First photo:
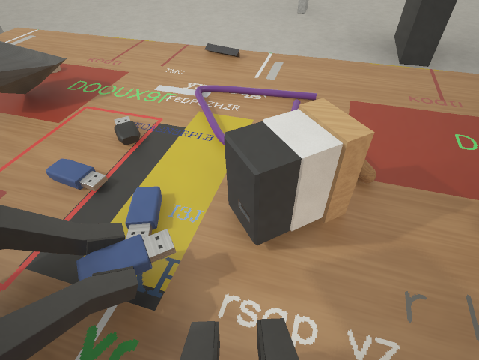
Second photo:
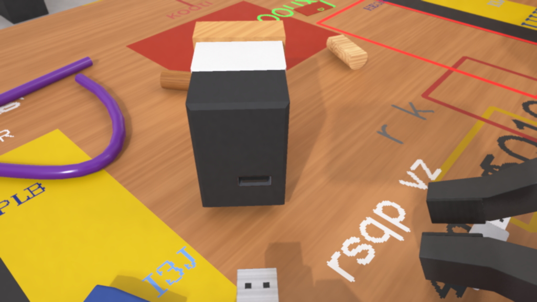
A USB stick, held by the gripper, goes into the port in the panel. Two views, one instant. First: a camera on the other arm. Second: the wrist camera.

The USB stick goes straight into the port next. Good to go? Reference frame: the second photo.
Yes. It's lined up and straight, so slide it straight in.

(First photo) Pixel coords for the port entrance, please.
(243,211)

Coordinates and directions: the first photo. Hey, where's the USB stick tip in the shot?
(171,240)

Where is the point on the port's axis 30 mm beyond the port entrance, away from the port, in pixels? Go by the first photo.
(188,233)

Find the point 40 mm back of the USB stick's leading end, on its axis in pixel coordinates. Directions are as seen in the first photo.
(82,276)

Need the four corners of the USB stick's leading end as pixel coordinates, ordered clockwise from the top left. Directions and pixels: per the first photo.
(167,228), (174,247), (176,252), (168,234)

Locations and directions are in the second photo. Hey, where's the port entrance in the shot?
(254,181)

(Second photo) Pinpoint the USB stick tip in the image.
(256,271)

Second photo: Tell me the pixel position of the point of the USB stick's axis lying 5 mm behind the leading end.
(257,287)

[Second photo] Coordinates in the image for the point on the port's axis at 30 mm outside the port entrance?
(256,247)

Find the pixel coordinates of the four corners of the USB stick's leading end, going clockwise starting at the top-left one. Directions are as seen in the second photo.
(236,268), (276,267), (276,275), (237,276)

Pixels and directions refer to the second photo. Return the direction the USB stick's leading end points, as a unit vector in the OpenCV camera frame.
[-0.04, -0.67, 0.74]

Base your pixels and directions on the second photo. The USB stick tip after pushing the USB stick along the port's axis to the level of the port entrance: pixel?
(254,181)

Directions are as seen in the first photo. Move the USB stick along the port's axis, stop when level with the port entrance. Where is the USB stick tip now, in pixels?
(243,211)
